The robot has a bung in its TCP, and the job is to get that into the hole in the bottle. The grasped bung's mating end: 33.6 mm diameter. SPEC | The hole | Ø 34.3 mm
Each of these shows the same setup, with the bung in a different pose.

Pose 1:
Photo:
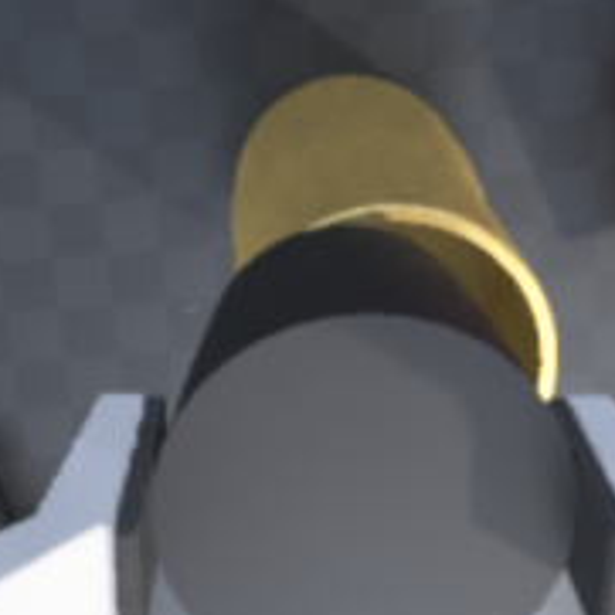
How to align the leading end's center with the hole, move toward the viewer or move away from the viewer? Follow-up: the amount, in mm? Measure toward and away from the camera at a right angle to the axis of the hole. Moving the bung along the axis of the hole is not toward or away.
Away, 2.5 mm

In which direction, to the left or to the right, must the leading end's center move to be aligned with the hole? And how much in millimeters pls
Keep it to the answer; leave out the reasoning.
Right, 5.1 mm

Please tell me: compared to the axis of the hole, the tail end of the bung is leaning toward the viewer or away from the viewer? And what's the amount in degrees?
0 degrees

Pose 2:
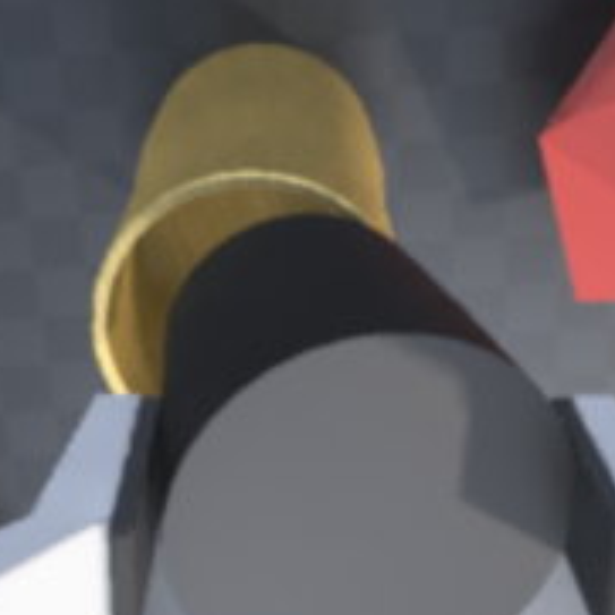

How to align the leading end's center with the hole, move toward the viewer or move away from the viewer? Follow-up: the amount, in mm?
Away, 1.4 mm

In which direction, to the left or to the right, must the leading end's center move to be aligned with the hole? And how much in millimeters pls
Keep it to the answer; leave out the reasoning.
Left, 5.7 mm

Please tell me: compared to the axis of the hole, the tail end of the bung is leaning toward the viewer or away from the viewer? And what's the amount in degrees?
Away, 3 degrees

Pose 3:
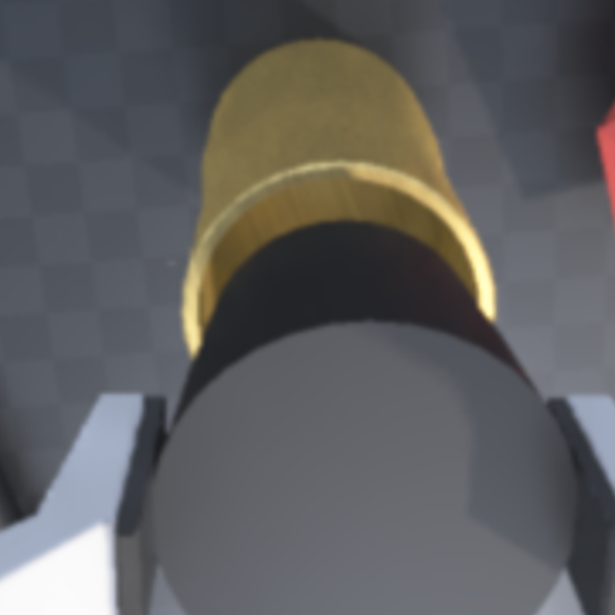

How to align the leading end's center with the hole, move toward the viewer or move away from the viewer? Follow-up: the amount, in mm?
0.0 mm

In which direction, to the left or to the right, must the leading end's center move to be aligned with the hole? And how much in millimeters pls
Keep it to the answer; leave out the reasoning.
0.0 mm

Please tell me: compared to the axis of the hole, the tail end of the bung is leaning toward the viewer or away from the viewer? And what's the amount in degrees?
0 degrees

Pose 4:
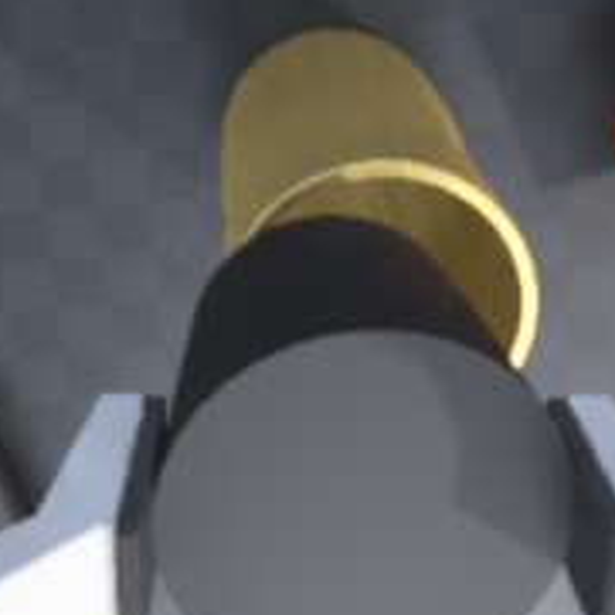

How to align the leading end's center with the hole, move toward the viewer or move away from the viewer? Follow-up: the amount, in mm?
Away, 1.8 mm

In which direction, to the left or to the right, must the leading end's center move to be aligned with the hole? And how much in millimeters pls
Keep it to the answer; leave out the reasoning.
Right, 6.8 mm

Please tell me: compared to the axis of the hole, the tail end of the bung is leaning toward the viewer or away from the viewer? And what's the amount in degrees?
Away, 1 degree

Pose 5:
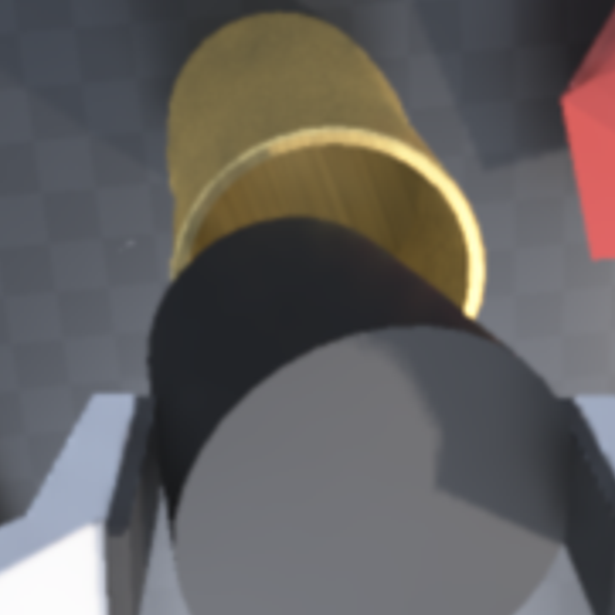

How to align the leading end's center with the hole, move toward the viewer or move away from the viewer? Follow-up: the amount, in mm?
Toward, 1.7 mm

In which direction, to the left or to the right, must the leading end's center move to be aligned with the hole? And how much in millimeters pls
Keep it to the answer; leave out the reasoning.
Right, 6.9 mm

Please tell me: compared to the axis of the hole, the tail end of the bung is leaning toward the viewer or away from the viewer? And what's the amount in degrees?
Away, 4 degrees
